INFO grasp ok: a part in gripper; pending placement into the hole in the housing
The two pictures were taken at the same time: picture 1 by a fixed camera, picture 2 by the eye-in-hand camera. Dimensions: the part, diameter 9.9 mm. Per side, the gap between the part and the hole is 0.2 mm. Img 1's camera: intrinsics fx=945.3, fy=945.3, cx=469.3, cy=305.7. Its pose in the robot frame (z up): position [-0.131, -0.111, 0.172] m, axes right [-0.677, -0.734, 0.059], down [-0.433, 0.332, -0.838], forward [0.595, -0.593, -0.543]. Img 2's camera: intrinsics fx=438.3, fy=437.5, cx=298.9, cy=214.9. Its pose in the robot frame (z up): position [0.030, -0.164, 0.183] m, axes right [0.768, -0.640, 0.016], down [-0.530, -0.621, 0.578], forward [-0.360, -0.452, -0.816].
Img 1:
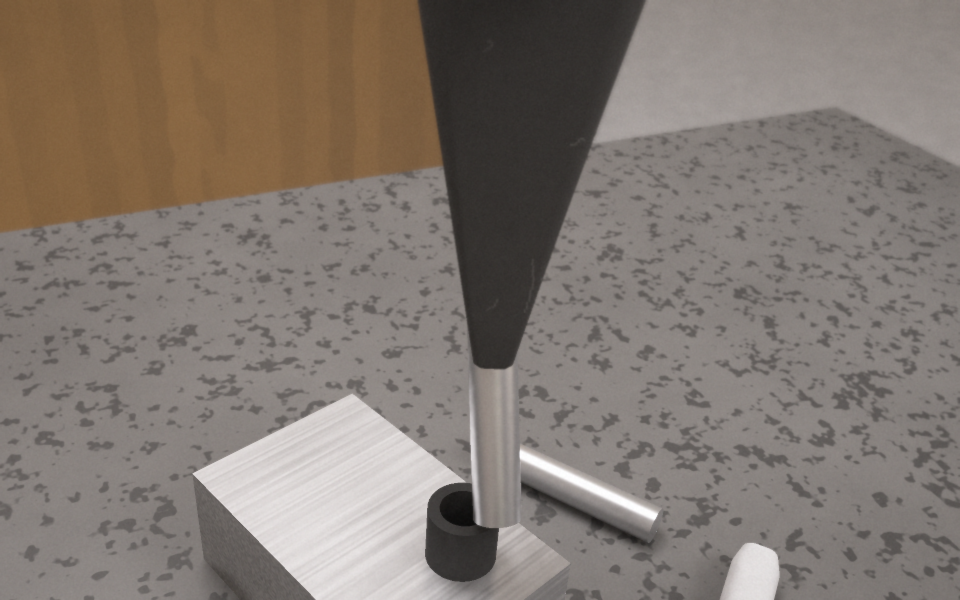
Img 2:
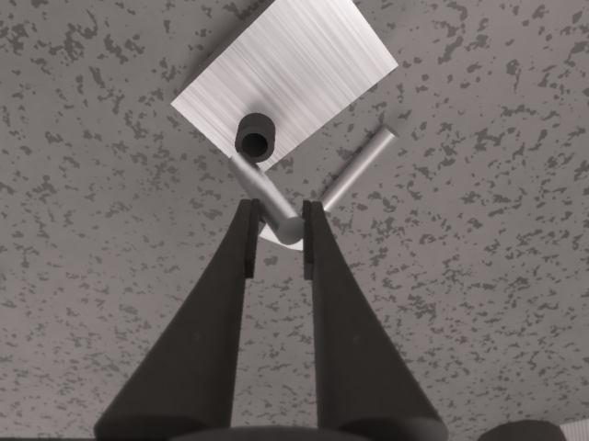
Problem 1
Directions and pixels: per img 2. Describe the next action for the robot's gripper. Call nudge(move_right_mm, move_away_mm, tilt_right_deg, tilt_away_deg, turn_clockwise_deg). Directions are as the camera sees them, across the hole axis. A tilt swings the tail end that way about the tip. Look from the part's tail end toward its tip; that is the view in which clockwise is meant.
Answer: nudge(4.4, -7.5, -21, 9, 0)
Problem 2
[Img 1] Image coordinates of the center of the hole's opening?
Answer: (464, 508)
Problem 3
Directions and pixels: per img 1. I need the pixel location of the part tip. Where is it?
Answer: (497, 518)
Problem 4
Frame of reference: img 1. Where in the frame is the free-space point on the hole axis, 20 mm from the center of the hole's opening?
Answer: (469, 435)
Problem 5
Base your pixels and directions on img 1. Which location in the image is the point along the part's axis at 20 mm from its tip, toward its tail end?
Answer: (494, 423)
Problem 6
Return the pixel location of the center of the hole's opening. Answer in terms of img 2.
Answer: (254, 145)
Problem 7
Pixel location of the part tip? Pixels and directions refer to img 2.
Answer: (239, 163)
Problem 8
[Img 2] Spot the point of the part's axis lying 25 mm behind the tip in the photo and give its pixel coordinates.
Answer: (261, 191)
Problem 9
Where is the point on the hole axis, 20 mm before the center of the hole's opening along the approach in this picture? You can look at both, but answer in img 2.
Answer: (250, 170)
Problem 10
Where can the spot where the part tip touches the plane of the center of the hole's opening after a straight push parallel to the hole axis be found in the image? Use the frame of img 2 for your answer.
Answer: (240, 159)
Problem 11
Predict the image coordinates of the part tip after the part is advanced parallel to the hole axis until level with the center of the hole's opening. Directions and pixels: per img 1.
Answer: (496, 529)
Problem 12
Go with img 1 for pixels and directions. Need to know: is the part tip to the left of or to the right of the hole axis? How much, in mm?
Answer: 7.0 mm right
